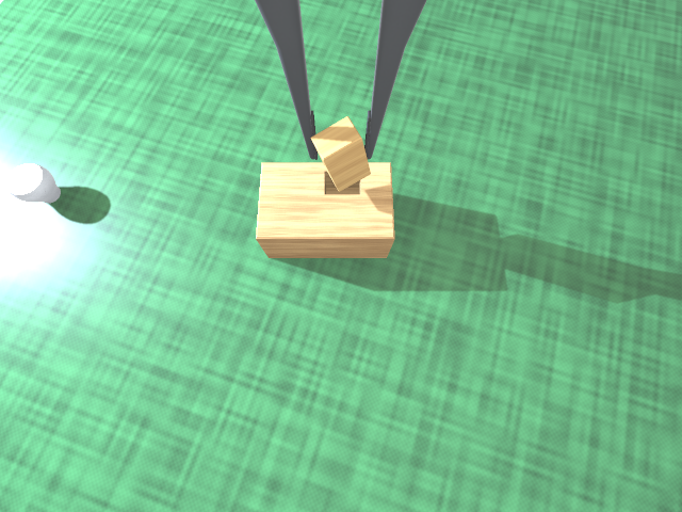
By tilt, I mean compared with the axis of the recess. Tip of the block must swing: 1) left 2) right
1
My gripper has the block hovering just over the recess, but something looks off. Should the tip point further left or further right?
Further left.
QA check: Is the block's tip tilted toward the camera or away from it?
The tip is tilted 3° away from the camera.
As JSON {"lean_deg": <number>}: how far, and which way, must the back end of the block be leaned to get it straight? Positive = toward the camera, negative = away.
{"lean_deg": -3}
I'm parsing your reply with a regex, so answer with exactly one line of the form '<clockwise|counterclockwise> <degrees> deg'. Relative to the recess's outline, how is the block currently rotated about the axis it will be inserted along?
counterclockwise 26 deg
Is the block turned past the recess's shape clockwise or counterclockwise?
counterclockwise
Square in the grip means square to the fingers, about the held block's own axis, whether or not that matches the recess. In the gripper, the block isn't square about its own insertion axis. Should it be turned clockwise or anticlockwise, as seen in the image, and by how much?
clockwise, 27°
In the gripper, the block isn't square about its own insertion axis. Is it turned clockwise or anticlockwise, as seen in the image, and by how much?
anticlockwise, 27°
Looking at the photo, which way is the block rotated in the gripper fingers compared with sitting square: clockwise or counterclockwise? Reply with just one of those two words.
counterclockwise
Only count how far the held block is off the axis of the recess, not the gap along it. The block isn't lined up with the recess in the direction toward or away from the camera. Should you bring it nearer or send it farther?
Farther
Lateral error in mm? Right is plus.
3.1 mm
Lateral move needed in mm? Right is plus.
-3.1 mm
